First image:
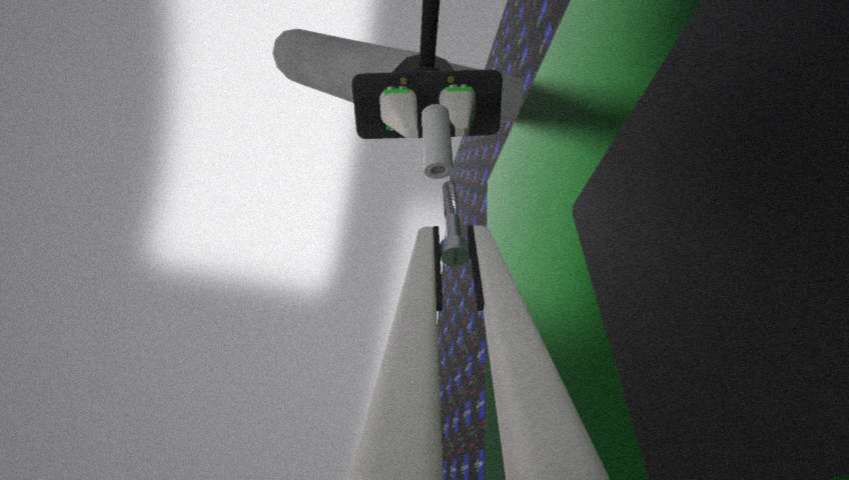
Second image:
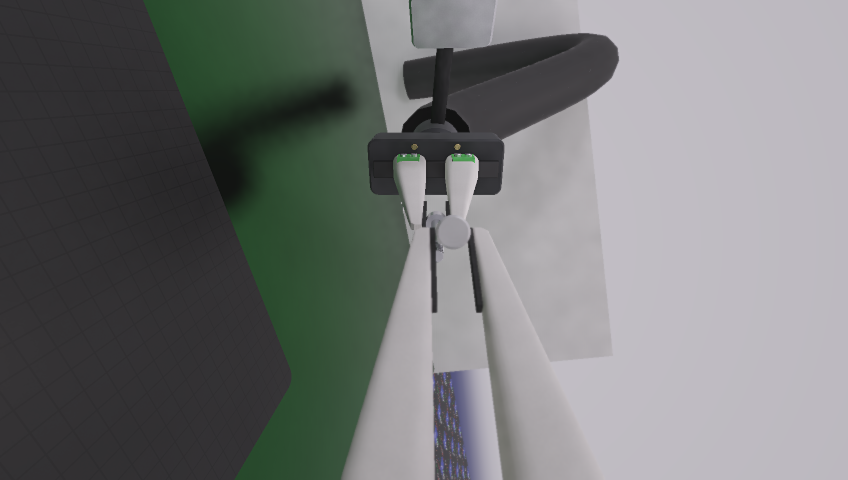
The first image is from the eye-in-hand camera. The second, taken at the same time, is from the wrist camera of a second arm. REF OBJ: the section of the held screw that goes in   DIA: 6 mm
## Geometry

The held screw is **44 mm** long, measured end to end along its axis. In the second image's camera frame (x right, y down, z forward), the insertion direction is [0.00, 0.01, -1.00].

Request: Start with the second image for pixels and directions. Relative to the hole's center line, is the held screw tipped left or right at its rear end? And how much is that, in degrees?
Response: 1.4° right
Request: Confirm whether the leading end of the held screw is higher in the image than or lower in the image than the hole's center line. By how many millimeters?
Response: 10.6 mm lower
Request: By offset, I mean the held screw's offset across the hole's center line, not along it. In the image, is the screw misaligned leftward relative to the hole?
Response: Yes
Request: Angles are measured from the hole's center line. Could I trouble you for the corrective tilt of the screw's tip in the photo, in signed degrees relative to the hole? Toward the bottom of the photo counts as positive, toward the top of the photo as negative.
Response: -23.4°
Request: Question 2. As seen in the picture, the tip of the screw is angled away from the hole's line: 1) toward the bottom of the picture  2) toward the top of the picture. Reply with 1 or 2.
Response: 1
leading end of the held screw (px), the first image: (448, 186)
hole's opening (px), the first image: (438, 170)
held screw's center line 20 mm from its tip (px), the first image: (451, 214)
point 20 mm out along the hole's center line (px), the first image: (441, 213)
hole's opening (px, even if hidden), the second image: (447, 232)
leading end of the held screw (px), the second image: (436, 256)
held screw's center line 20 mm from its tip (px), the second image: (436, 238)
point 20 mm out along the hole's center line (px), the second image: (445, 232)
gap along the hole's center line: 1.2 mm
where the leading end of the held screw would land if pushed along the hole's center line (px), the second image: (437, 256)
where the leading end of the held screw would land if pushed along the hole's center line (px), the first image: (448, 183)
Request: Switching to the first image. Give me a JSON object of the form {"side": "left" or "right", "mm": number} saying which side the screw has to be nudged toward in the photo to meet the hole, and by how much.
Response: {"side": "left", "mm": 3.9}
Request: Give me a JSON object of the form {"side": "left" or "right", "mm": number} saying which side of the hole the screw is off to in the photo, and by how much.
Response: {"side": "right", "mm": 3.9}
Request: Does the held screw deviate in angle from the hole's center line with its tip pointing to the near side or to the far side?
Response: far side
